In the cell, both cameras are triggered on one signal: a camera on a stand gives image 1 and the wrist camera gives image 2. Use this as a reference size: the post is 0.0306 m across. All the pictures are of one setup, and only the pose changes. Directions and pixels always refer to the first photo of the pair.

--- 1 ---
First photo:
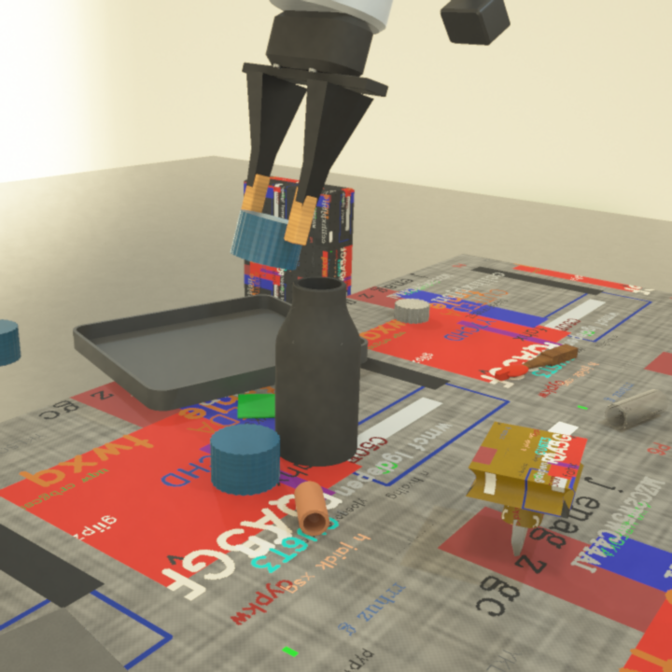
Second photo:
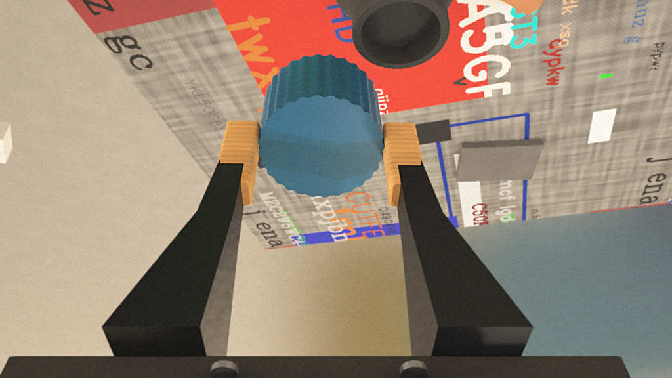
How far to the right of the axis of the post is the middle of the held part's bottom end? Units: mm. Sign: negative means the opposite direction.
-32
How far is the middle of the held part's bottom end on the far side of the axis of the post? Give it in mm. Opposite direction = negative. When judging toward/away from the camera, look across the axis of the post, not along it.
8
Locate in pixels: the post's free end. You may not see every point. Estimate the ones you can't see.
(319, 283)
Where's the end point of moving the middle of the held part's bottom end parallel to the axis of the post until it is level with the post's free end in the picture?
(263, 278)

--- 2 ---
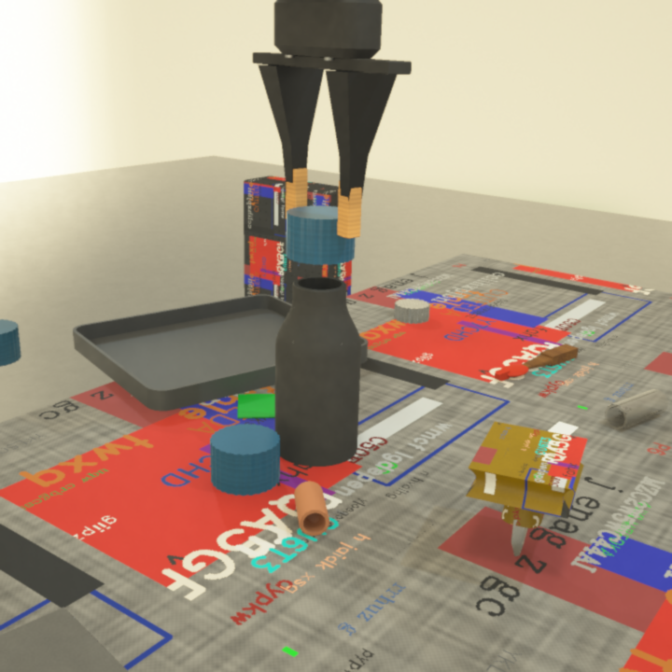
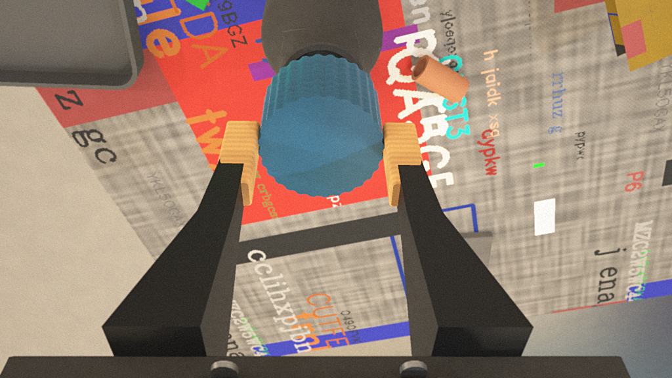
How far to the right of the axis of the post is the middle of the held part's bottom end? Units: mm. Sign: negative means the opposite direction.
0
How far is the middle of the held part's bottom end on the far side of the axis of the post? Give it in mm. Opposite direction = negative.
0
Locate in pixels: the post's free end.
(319, 283)
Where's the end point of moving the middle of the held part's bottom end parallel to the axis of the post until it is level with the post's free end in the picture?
(319, 283)

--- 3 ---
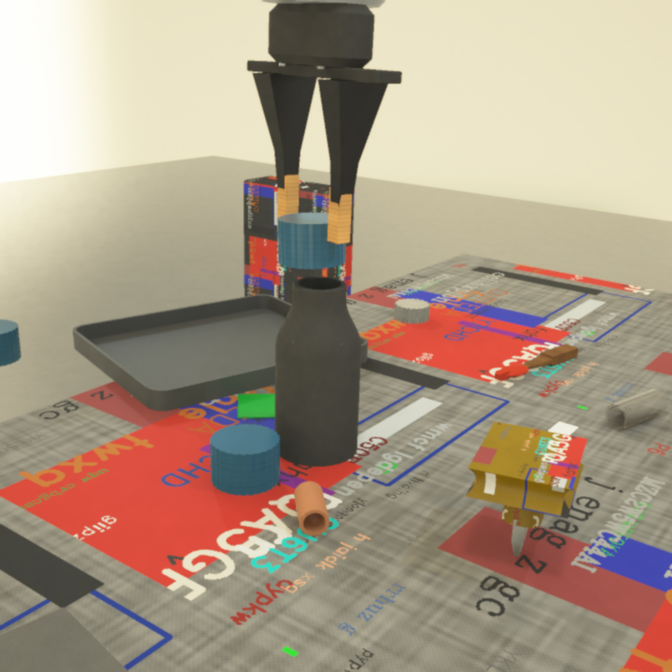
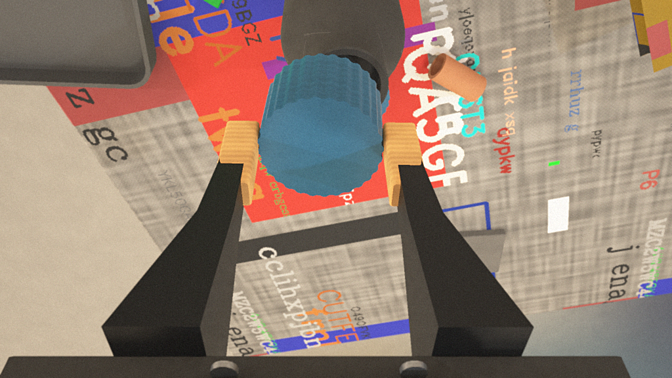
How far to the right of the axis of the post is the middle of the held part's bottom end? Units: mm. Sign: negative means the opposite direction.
-5
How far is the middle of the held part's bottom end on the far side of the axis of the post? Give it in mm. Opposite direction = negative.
6
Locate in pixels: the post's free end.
(319, 283)
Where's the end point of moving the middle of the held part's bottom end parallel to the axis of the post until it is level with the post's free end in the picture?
(311, 280)

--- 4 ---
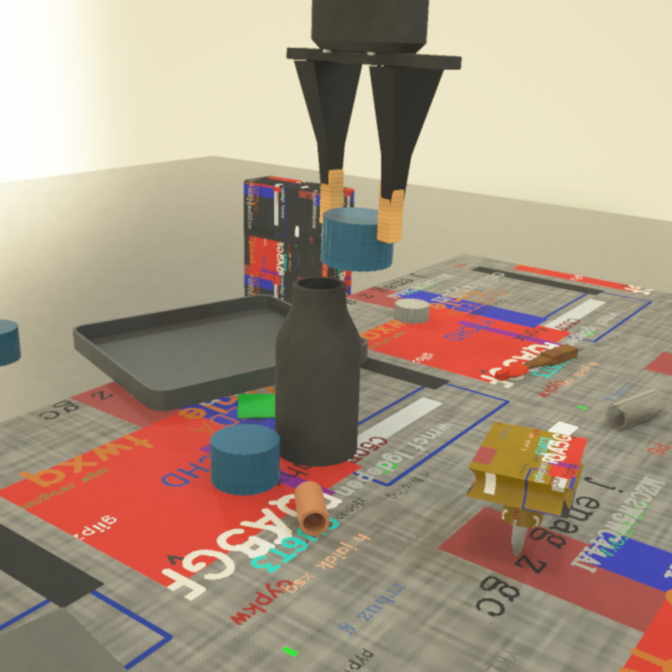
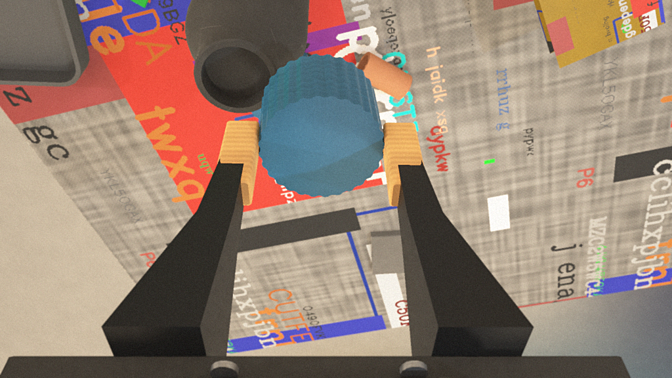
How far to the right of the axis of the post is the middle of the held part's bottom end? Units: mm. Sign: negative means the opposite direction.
20
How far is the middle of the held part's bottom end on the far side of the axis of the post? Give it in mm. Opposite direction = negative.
-23
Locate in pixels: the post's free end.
(319, 283)
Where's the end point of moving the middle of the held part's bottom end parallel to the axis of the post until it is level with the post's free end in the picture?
(355, 296)

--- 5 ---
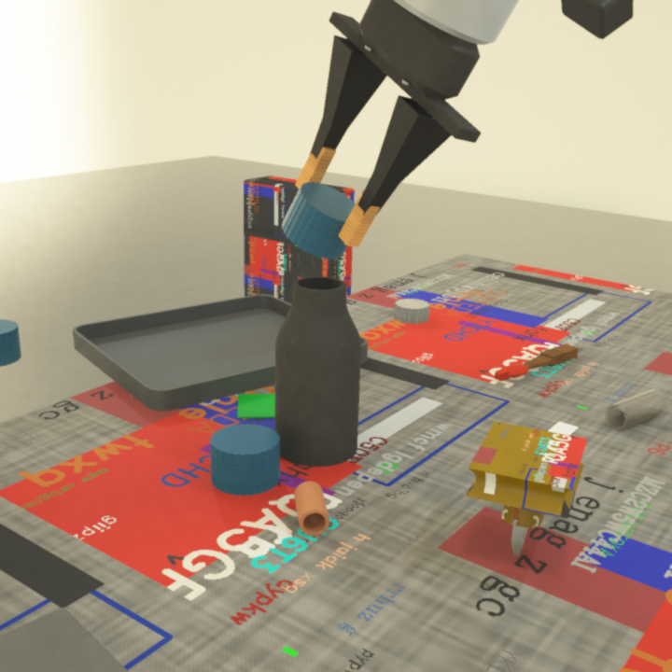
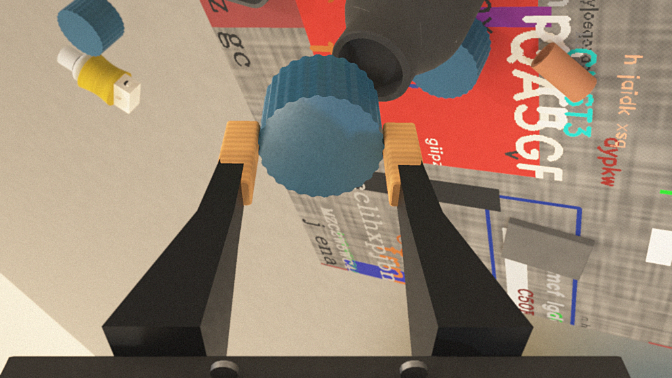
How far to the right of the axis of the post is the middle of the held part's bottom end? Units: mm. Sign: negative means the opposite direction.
-4
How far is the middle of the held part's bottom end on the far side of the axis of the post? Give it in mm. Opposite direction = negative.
6
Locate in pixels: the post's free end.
(319, 283)
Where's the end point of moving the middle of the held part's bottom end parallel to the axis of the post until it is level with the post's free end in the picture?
(312, 280)

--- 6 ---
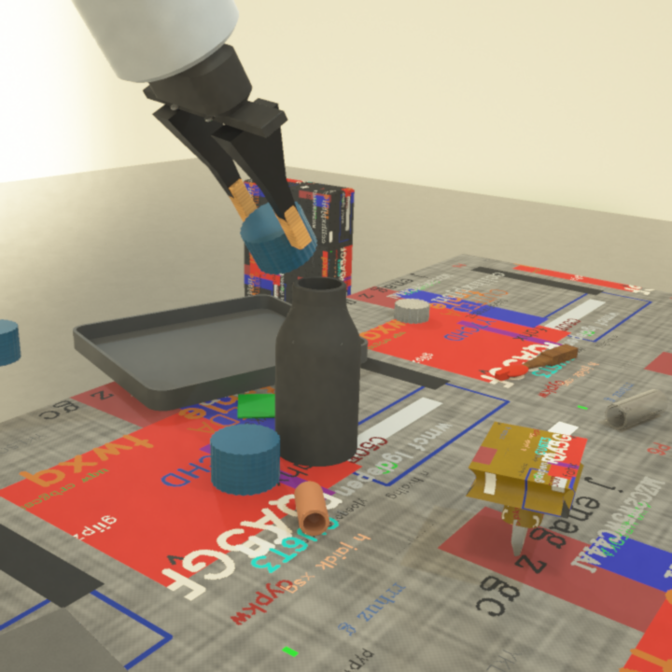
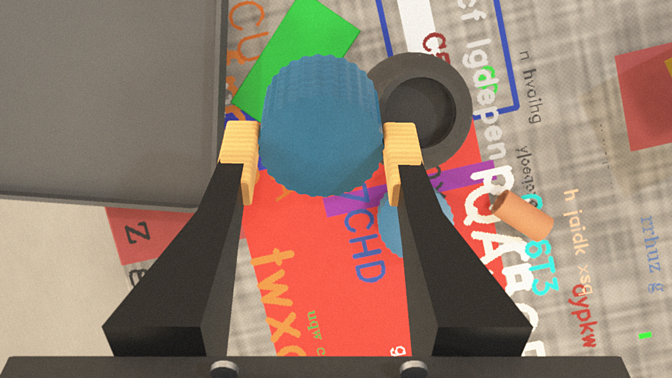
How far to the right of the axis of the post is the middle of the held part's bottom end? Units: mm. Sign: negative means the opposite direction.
-19
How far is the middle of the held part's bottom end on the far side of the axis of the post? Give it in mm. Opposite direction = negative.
28
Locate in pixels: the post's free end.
(319, 283)
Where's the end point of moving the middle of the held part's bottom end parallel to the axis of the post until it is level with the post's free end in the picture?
(287, 269)
